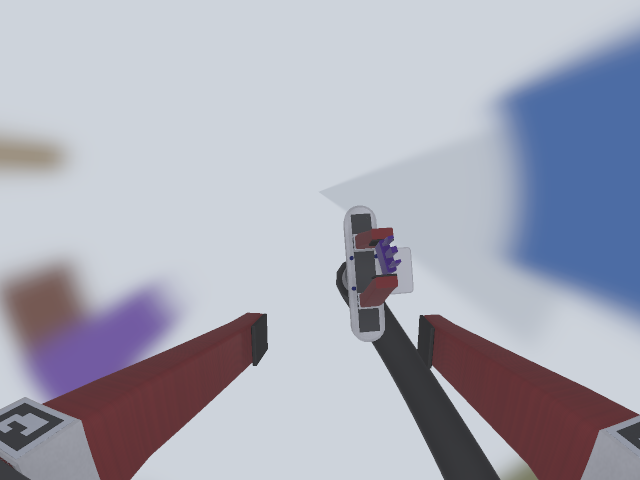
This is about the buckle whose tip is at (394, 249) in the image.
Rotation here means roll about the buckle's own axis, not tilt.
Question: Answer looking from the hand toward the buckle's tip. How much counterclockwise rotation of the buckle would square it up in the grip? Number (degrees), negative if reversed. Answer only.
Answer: 11
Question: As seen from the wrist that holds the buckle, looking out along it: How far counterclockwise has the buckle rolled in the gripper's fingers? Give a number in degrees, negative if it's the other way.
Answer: -11
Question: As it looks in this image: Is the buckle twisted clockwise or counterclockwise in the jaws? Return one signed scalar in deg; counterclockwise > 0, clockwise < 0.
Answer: 11
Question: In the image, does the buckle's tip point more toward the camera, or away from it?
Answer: toward
